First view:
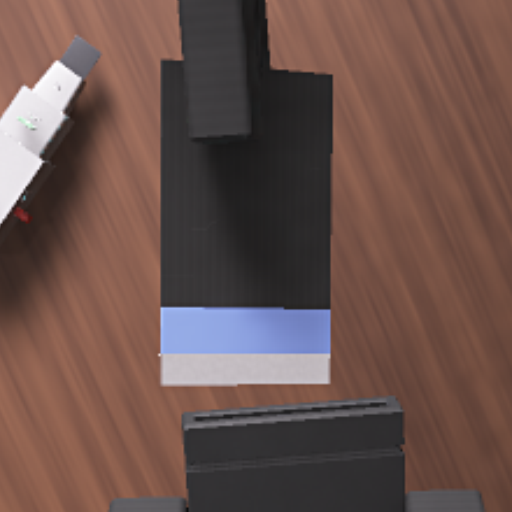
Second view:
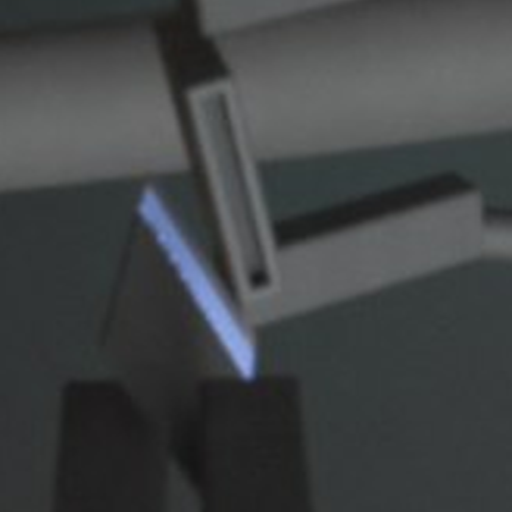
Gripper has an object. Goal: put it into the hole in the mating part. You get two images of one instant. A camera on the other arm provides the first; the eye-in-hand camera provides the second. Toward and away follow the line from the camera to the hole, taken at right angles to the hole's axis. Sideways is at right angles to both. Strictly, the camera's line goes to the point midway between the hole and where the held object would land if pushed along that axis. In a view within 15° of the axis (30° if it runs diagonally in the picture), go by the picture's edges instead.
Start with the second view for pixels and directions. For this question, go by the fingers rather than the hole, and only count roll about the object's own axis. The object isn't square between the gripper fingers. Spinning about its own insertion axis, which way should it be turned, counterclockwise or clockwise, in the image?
clockwise

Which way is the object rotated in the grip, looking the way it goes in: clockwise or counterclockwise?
counterclockwise

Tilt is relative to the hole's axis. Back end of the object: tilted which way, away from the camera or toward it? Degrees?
Toward the camera, 7°

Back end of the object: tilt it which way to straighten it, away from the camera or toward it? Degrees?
Away from the camera, 7°

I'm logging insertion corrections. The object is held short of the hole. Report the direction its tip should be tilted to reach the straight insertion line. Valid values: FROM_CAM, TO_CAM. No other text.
TO_CAM

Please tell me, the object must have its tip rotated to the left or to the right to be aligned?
To the left.

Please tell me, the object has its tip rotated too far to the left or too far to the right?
Too far to the right.

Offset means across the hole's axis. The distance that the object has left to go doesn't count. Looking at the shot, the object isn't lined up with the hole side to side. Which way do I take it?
Right

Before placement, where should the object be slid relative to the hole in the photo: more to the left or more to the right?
It should be slid more to the right.

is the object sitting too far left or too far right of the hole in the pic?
too far left

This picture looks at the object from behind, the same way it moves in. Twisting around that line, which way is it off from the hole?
Counterclockwise.

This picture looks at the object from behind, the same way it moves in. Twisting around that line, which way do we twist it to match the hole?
Clockwise.

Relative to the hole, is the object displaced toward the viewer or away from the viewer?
Away from the viewer

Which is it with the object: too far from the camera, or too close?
Too far from the camera, 4 mm.
